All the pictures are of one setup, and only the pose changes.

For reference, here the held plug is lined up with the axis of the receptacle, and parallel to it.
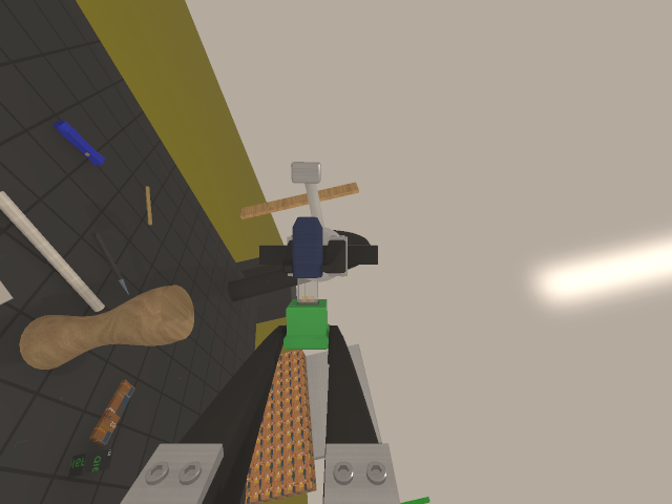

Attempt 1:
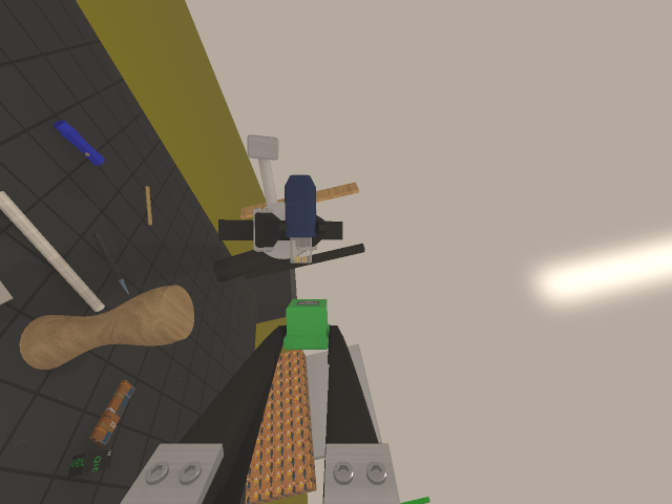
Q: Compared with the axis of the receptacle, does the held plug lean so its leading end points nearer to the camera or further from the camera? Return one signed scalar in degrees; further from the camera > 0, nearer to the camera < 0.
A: 0

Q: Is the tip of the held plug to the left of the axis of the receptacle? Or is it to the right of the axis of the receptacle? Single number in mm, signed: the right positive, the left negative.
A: -3.9
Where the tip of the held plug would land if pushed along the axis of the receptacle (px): [301, 303]

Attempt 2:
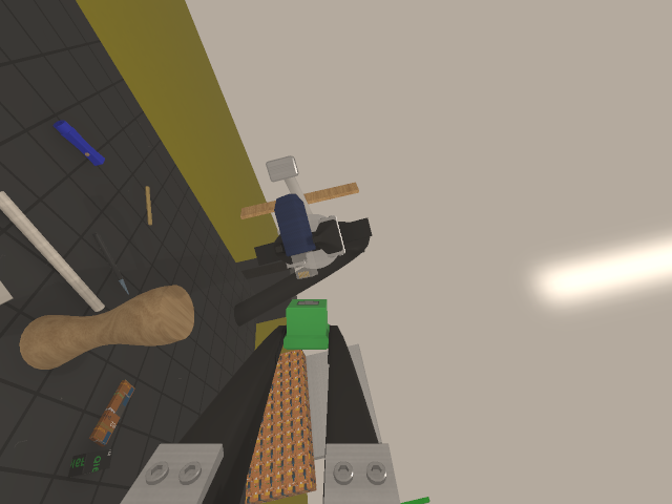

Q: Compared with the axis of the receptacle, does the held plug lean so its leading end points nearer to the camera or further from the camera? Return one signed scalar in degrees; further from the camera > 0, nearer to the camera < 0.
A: -2

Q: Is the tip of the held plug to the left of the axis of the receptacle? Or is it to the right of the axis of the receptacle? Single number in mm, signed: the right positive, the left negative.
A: -0.1
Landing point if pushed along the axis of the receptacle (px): [307, 301]

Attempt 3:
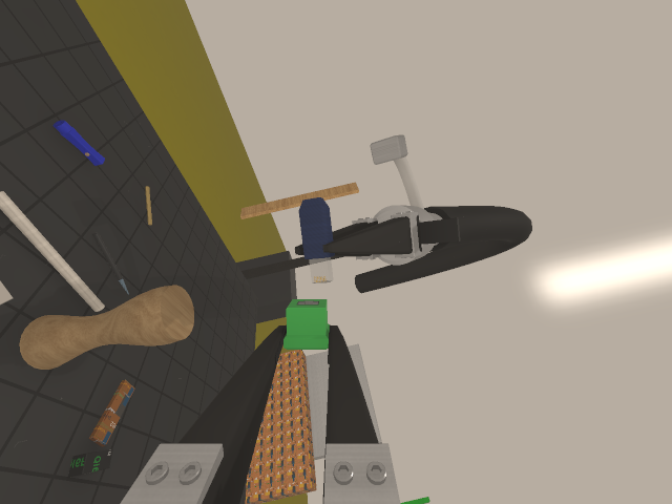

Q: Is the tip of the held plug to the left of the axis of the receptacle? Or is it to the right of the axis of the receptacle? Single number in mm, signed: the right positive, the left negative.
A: 8.9
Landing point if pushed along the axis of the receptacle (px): [322, 302]

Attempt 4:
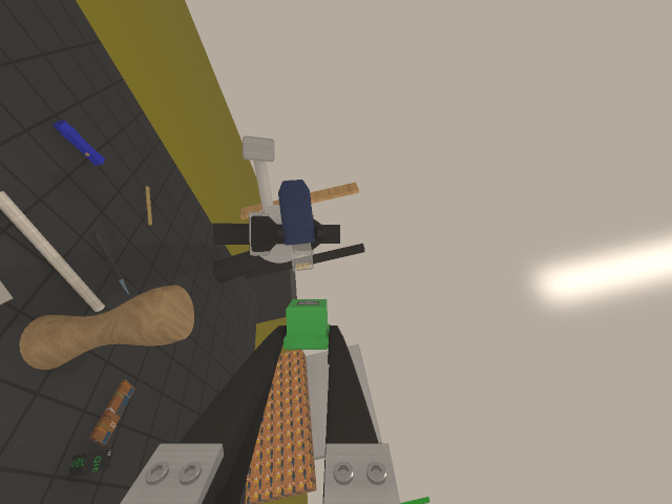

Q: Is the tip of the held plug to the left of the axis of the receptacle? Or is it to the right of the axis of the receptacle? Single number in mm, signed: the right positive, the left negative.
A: -2.8
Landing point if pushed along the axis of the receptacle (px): [303, 305]
